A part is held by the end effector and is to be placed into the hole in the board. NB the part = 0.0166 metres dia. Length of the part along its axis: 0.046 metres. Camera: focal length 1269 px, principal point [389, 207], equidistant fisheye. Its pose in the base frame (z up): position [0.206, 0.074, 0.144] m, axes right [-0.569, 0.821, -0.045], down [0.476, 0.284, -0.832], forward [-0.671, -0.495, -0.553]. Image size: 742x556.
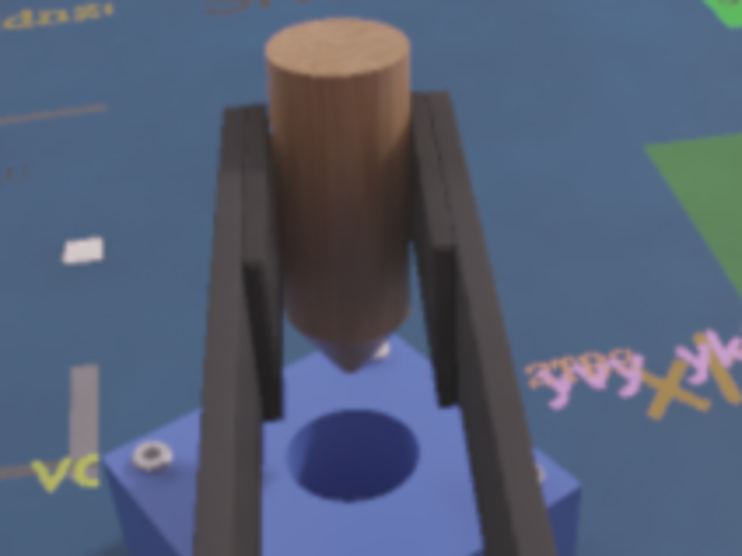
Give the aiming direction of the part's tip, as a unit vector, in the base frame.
[0.06, 0.01, -1.00]
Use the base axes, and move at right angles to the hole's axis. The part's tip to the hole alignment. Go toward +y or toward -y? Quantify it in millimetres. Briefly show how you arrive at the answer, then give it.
Move to the right ≈ -0.8 mm, along [-0.63, 0.77, 0.00]
Move further from the camera ≈ -4.0 mm, along [-0.77, -0.63, 0.00]
y: -0.8 × 0.77 + -4.0 × -0.63 = 1.9 mm
Answer: +y, 1.9 mm
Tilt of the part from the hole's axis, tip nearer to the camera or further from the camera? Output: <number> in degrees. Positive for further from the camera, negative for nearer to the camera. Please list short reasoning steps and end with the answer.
Tip at [350, 366]
30 mm back along its center line: [342, 170]
If it were straight, that would be at [334, 177]
The difference has a component of 7.0 px further from the camera
At about 4.36 px/mm, that's 7.0 / 4.36 = 1.6 mm
Its top leans asin(1.6 / 30) = 3° that way, so its tip points nearer to the camera
Answer: -3
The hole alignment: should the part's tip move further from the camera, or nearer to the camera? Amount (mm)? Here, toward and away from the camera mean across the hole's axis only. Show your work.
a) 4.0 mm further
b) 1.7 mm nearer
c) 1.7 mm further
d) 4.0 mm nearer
Tip at [350, 366], hole at [352, 453]
Gap along the axis ≈ 12.5 mm
Pushed straight in, it lands at [356, 433]
Its miss has a component of 20.1 px further from the camera
Scale that way ≈ 4.97 px/mm
Offset = 20.1 / 4.97 = 4.0 mm
Answer: d
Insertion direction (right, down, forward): [0.04, 0.83, 0.55]
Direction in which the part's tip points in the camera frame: [0.02, 0.86, 0.51]
